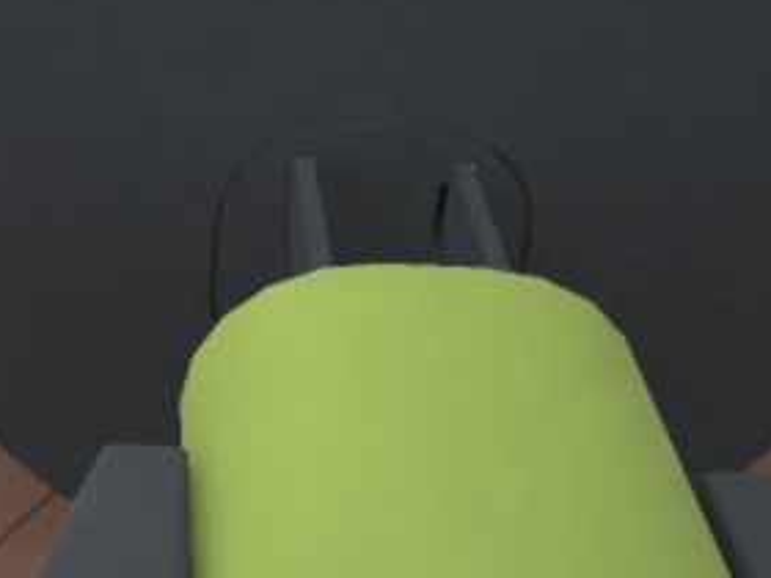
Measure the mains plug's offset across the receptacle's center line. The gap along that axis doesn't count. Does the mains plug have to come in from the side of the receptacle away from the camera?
No

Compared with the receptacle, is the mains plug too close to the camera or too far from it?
Too close

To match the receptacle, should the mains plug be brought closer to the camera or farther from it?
Farther
